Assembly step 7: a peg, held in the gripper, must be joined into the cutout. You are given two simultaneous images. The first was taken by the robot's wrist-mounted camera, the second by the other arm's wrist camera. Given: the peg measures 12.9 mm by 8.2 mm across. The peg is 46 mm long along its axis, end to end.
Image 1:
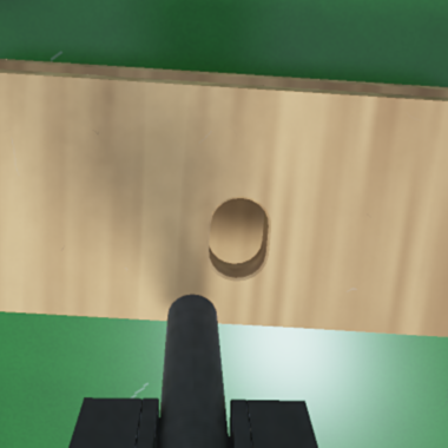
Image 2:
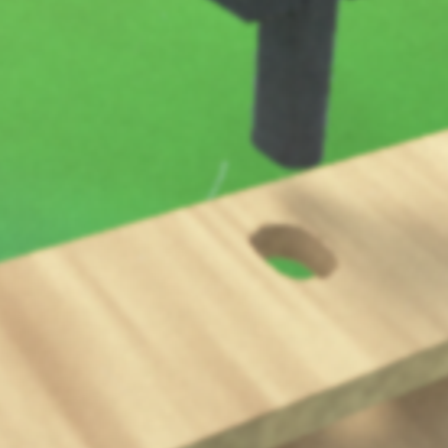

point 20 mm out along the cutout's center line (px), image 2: (306, 128)
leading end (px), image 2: (286, 148)
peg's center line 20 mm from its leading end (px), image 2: (296, 27)
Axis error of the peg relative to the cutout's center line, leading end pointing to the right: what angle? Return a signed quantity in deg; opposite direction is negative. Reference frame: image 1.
-1
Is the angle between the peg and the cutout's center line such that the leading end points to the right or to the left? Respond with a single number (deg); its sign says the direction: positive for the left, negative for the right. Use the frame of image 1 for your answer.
1
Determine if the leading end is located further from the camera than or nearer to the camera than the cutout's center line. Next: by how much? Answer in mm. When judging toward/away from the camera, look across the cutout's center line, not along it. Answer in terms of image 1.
further, 12 mm
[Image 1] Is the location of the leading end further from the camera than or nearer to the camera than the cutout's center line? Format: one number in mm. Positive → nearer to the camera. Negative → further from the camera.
-12
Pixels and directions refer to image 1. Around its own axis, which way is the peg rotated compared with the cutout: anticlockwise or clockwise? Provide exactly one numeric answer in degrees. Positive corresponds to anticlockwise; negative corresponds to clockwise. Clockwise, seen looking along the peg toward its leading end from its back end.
3
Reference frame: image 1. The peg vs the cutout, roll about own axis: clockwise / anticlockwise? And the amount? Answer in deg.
anticlockwise, 3 degrees
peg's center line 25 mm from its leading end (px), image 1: (192, 435)
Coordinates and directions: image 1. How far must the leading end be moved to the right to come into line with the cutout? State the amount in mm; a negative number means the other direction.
9
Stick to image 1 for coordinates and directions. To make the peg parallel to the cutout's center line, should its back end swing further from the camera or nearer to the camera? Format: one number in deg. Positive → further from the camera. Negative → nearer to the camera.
0
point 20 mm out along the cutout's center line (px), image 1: (248, 291)
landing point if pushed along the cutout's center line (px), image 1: (192, 307)
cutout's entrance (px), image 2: (293, 249)
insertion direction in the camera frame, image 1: [0.00, -0.23, 0.97]
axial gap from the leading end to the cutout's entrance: 8 mm
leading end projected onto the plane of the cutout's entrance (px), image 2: (282, 191)
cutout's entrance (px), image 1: (238, 239)
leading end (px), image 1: (192, 330)
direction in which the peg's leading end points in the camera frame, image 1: [-0.02, -0.24, 0.97]
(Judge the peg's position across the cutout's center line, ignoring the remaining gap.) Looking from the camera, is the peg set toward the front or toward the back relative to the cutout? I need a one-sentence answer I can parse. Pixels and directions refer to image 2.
It is set toward the back.
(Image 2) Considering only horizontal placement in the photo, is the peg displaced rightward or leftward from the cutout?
It's displaced leftward.
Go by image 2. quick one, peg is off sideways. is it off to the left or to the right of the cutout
to the left
